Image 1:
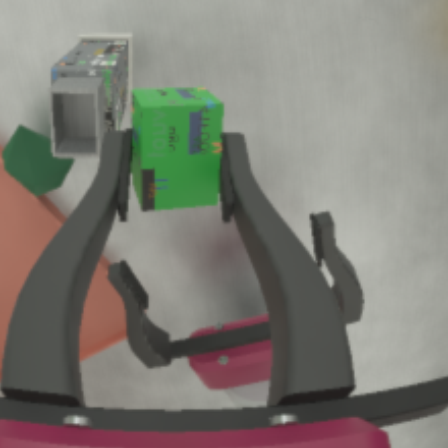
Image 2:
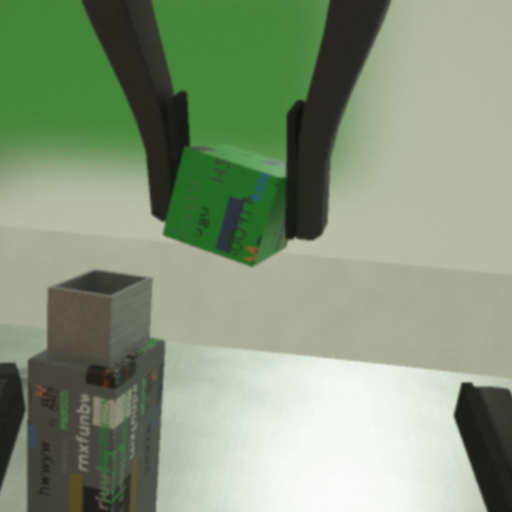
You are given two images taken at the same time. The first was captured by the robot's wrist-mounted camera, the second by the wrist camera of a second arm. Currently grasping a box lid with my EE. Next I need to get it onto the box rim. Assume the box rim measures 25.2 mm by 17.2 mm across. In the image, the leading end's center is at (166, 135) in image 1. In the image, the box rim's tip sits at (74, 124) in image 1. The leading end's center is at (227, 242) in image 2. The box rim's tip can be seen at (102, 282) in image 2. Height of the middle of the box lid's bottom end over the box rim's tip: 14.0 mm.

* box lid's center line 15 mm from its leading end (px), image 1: (177, 152)
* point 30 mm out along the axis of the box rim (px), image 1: (55, 157)
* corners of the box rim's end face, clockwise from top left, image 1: (48, 88), (97, 89), (99, 158), (52, 157)
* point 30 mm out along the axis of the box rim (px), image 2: (106, 162)
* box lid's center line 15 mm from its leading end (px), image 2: (244, 182)
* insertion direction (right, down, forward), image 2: [-0.07, 0.96, 0.29]
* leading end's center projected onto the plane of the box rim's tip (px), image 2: (223, 298)
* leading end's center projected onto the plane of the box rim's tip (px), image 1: (166, 121)

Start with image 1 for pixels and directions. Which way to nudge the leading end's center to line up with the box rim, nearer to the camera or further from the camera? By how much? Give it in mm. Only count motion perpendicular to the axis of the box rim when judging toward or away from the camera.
10.1 mm further

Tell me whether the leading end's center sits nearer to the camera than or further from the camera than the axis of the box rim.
nearer

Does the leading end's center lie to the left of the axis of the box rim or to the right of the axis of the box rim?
right

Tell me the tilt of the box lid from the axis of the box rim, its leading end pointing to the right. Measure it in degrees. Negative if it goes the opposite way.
-11

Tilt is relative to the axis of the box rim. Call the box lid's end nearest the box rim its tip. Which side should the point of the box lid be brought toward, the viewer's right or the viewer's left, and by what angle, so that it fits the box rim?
The viewer's right, 11°

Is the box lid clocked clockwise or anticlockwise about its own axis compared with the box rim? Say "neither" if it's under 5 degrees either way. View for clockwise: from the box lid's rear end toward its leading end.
neither

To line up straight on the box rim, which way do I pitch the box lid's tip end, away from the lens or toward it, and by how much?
Toward the lens, 4°

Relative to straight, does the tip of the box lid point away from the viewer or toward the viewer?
away

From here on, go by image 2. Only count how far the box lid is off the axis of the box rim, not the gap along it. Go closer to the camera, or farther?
Farther.

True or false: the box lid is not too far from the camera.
True
